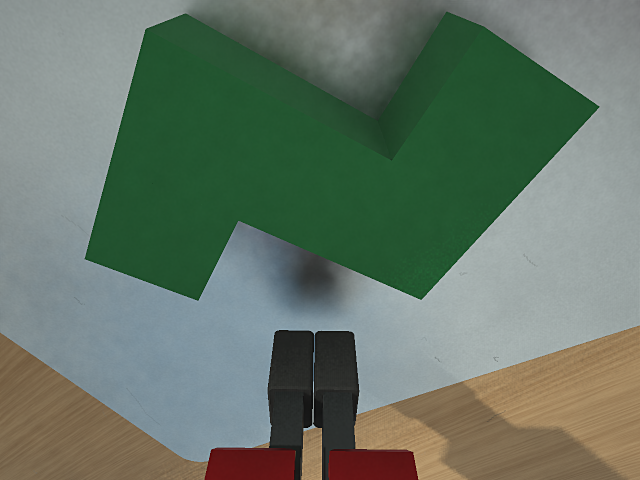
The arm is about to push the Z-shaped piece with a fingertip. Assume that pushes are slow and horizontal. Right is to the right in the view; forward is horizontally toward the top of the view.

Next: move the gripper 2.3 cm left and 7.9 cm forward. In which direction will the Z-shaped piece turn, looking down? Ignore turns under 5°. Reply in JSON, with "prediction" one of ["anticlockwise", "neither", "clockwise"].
{"prediction": "clockwise"}

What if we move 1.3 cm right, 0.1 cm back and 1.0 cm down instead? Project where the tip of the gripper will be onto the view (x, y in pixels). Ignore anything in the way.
[356, 327]

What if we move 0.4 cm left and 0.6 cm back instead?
[302, 364]

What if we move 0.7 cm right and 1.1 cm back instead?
[335, 374]
